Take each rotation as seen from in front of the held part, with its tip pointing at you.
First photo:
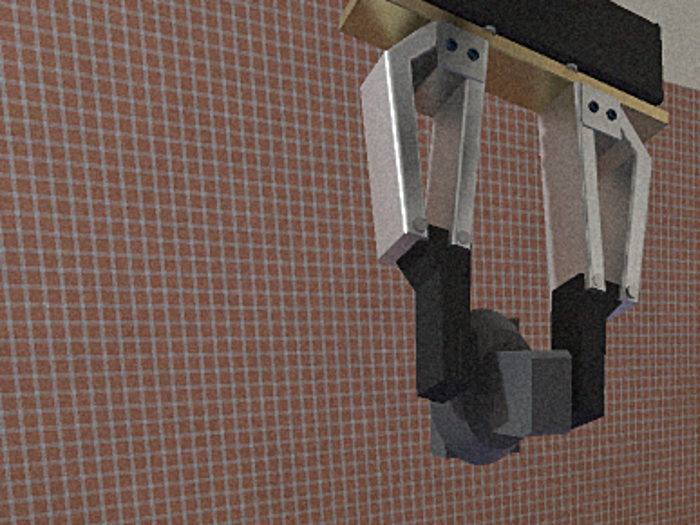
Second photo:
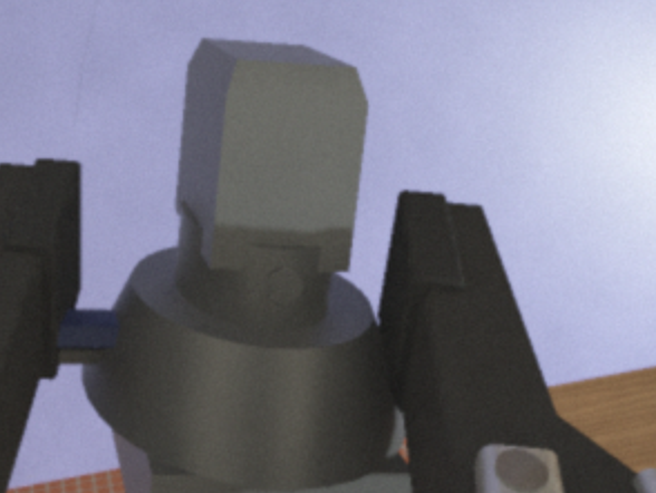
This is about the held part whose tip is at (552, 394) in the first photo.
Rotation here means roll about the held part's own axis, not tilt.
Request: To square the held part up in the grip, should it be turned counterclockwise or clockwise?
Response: Clockwise
